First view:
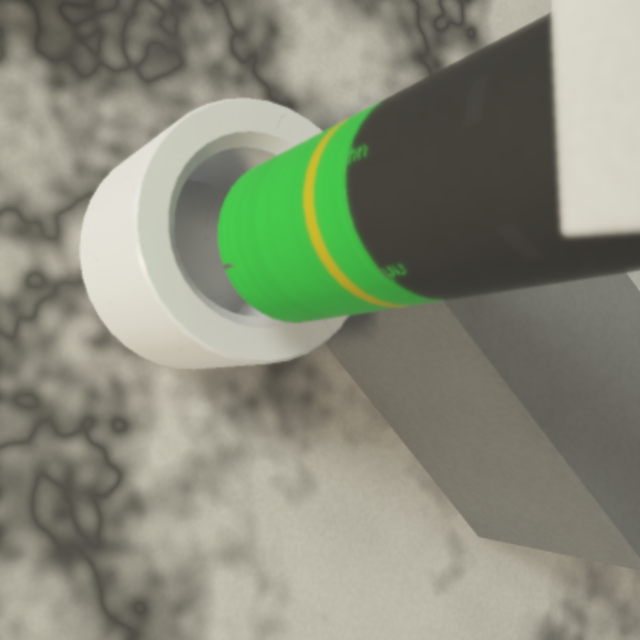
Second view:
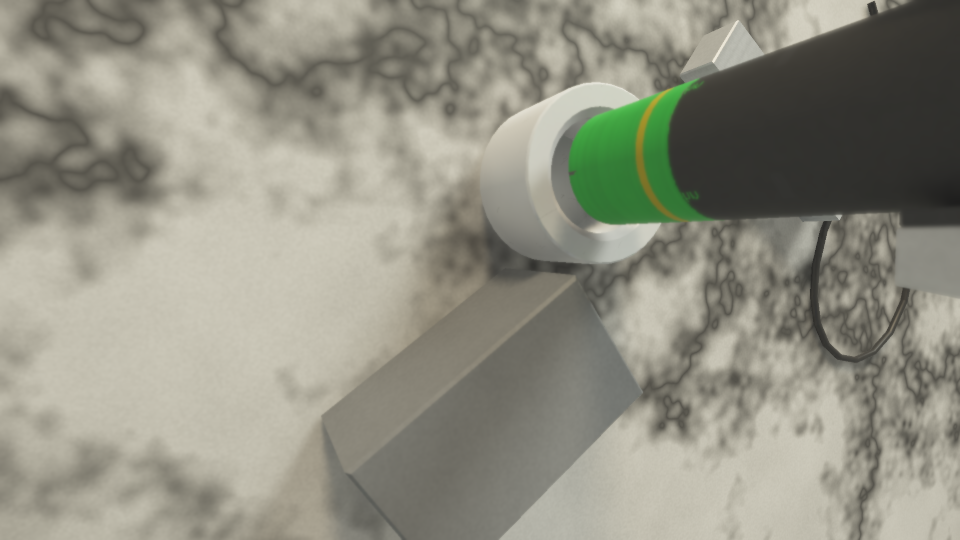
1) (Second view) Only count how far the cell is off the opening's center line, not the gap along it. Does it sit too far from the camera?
No.
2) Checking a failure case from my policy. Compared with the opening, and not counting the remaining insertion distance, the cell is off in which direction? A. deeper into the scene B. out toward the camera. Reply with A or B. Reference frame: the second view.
B
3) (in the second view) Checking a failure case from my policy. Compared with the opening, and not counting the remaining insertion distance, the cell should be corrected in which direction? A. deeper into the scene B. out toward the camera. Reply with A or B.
A
